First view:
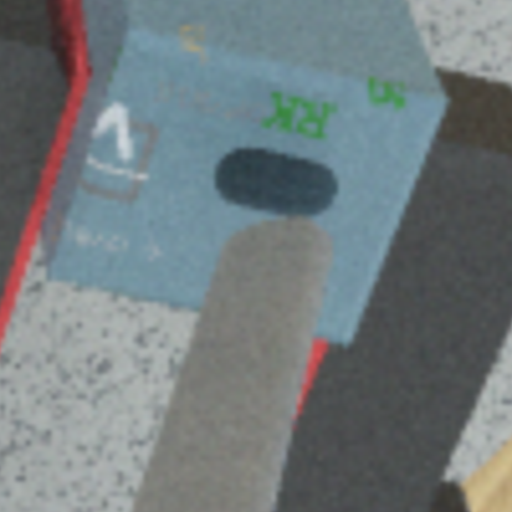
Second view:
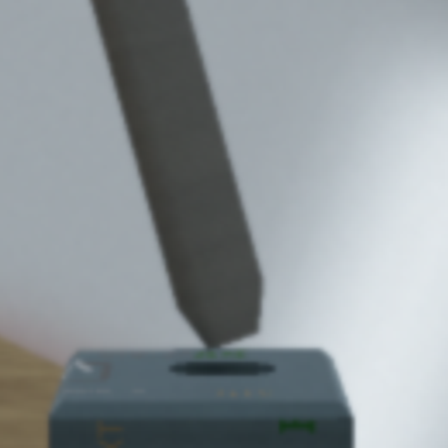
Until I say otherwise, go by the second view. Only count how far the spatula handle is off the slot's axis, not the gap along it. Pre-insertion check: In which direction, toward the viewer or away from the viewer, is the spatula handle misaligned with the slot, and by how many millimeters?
Toward the viewer, 2.4 mm

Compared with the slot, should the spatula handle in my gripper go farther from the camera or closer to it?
It should go farther from the camera.

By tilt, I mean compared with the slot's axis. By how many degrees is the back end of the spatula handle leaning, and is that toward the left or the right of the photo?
15°, toward the left.

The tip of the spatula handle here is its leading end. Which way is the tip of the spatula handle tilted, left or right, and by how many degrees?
Right, 15 degrees

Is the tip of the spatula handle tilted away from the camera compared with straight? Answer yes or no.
no

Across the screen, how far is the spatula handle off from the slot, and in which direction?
0.9 mm to the right

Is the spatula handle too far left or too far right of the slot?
right
